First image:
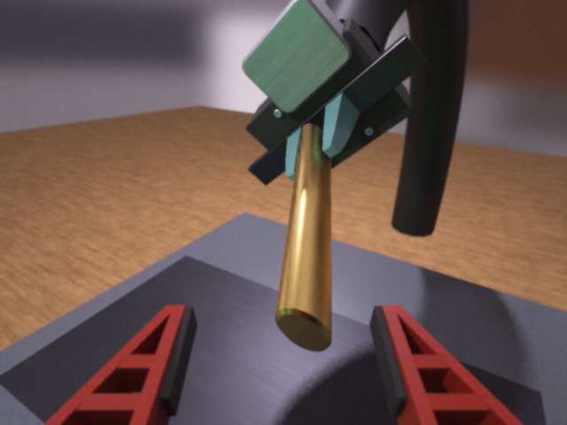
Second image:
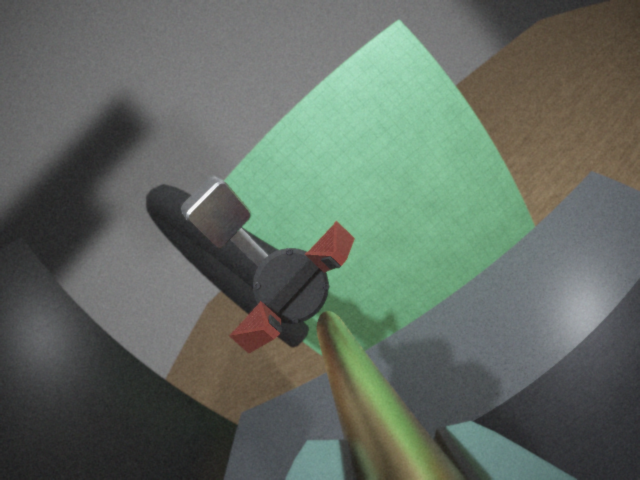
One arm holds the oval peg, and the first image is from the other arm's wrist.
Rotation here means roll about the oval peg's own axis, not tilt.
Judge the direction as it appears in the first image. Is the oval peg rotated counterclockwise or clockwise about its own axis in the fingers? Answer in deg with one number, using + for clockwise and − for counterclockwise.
17
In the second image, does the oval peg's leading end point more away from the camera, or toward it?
Away
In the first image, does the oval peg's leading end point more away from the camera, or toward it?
Toward
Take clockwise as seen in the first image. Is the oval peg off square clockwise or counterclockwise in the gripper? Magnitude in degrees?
Clockwise, 17 deg
